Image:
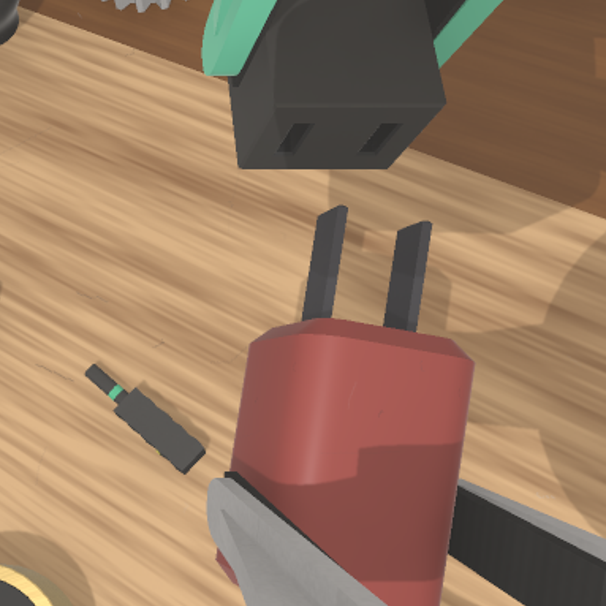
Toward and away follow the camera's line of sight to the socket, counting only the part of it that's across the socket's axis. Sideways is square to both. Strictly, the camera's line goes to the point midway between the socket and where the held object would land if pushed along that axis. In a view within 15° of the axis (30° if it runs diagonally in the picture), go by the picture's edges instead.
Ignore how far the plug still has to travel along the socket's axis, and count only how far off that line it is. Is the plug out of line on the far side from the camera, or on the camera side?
On the far side from the camera, 6.0 mm.
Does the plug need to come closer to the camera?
Yes.
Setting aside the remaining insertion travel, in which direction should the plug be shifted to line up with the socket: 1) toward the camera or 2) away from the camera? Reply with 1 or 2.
1
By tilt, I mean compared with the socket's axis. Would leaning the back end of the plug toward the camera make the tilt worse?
No
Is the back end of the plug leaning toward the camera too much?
No
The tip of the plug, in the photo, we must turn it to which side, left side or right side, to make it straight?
left
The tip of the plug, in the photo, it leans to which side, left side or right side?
right
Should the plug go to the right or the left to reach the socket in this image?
The left
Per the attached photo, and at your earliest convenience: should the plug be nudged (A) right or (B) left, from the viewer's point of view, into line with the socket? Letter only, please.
B
